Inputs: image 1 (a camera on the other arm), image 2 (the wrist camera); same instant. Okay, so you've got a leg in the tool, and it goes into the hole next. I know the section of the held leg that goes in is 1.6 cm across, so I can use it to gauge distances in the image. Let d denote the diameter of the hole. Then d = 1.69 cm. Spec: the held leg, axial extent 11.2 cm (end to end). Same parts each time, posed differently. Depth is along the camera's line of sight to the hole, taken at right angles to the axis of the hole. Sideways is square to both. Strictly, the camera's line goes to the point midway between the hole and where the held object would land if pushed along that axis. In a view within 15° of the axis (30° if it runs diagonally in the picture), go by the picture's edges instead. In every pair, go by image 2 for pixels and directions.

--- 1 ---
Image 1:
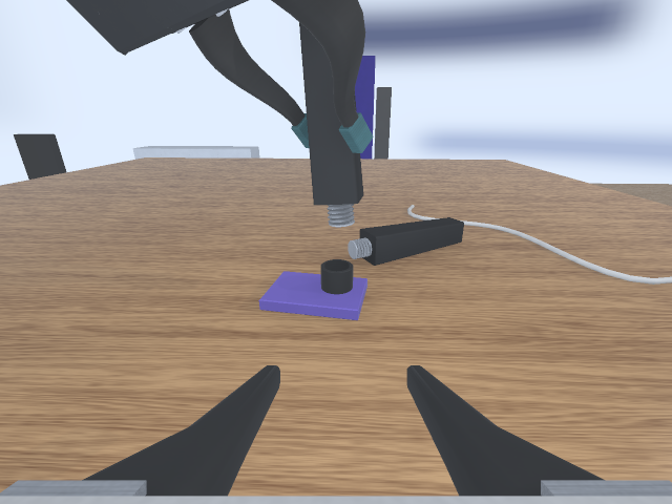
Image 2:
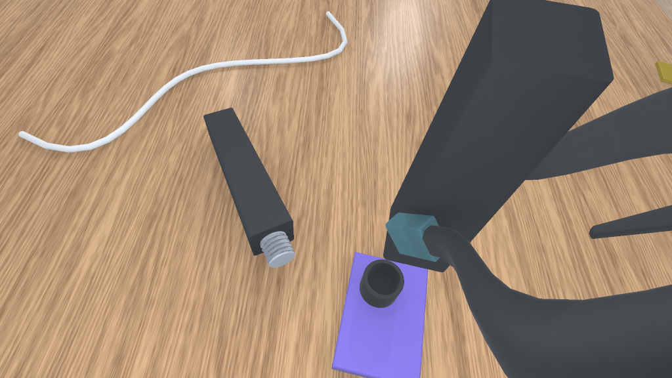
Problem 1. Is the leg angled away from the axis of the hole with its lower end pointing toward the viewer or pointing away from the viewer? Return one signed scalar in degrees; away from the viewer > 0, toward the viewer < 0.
5
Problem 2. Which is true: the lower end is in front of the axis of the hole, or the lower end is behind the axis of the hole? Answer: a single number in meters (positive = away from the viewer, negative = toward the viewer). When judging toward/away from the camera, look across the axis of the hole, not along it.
0.0058
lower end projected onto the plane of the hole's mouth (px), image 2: (395, 273)

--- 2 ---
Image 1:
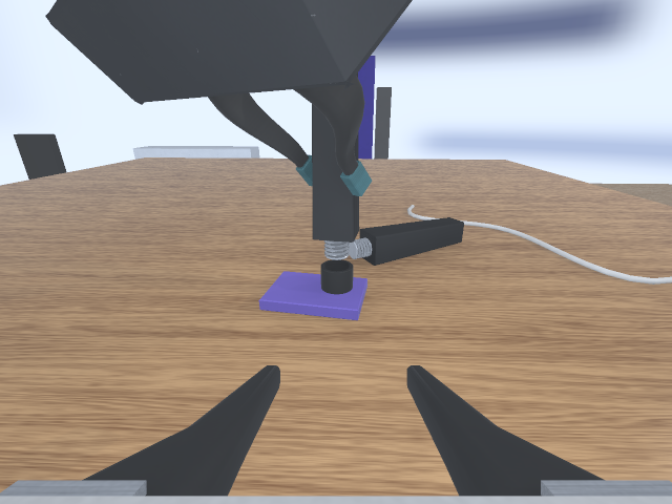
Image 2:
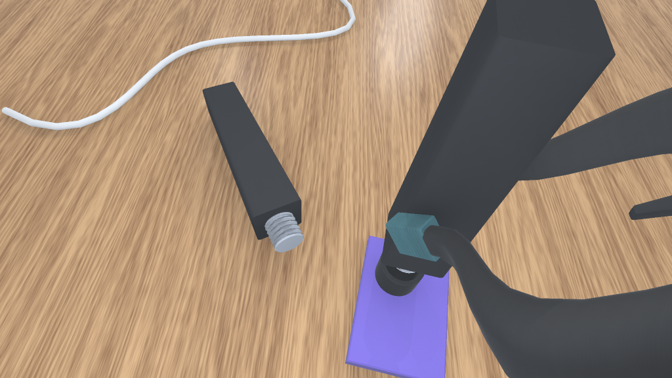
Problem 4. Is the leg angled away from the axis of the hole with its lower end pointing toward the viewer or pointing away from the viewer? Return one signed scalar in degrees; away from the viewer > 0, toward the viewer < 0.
0
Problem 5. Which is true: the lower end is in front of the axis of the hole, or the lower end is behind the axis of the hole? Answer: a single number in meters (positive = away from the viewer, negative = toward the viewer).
0.0000
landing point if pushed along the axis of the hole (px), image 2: (403, 262)

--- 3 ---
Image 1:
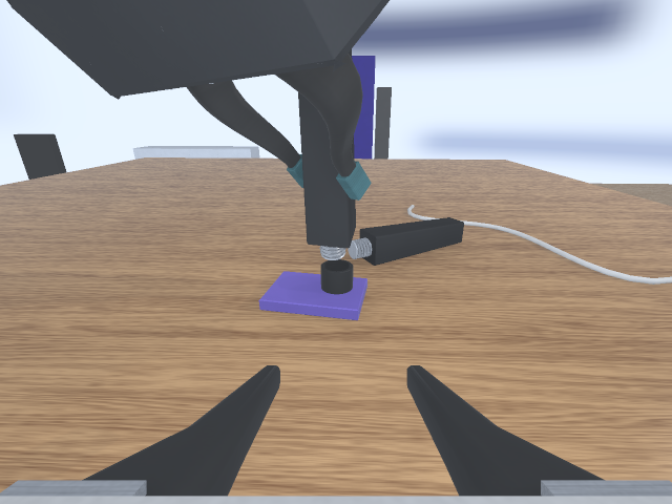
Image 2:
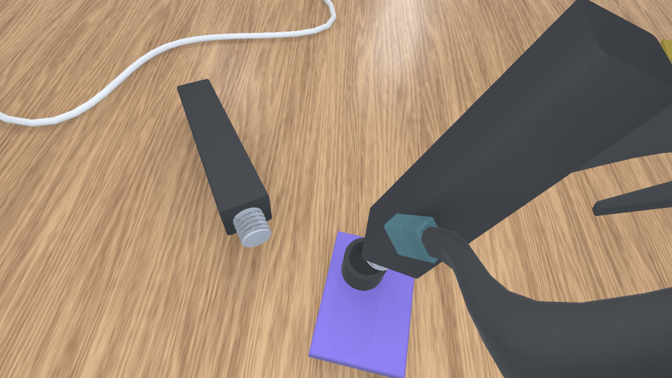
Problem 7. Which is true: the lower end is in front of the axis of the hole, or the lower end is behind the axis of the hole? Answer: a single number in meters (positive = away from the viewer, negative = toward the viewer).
-0.0006
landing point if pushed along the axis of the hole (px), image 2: (375, 262)

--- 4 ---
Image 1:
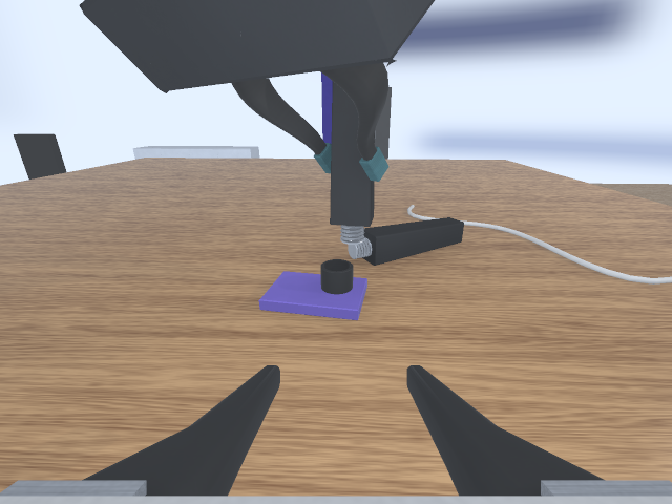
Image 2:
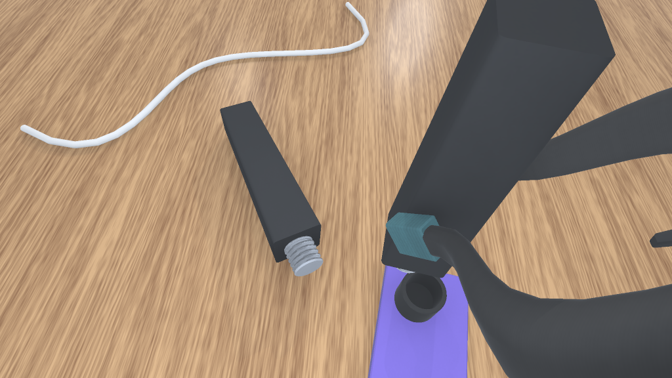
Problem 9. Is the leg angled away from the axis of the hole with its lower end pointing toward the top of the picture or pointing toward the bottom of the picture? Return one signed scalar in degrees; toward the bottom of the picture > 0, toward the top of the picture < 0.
0
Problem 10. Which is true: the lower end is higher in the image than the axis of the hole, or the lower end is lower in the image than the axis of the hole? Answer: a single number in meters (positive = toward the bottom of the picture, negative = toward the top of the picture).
-0.0104
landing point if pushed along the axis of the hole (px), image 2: (400, 268)

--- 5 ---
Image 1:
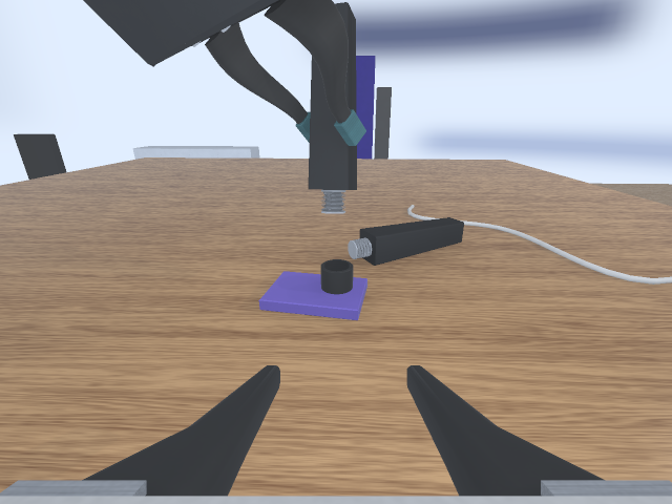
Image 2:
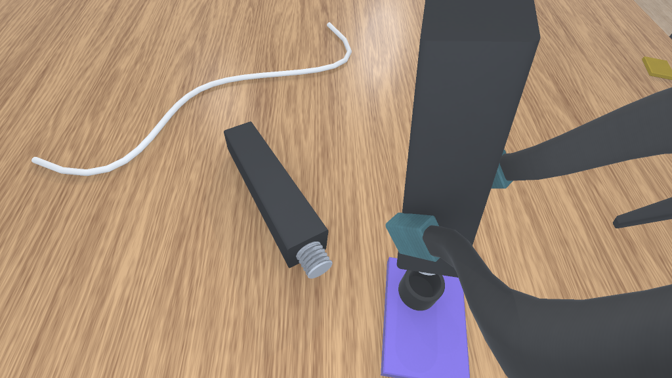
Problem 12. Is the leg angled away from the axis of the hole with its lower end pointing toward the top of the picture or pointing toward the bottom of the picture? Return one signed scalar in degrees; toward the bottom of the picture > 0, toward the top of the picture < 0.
0
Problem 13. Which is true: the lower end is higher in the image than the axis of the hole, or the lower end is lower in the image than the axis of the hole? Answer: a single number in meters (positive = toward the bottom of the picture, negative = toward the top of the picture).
0.0027
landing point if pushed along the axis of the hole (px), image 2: (409, 285)

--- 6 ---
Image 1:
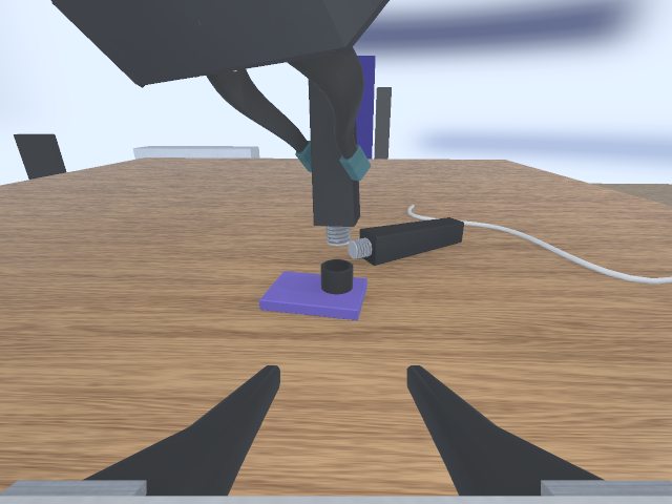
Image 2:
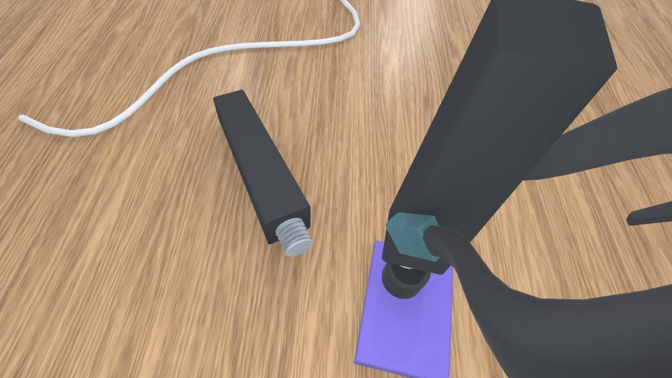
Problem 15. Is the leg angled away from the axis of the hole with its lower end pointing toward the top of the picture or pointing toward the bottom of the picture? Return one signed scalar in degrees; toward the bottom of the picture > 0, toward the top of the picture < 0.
-2
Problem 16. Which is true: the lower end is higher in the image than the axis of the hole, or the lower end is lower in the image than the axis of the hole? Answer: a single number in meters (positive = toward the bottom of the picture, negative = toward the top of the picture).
-0.0013
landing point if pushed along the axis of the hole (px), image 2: (400, 264)
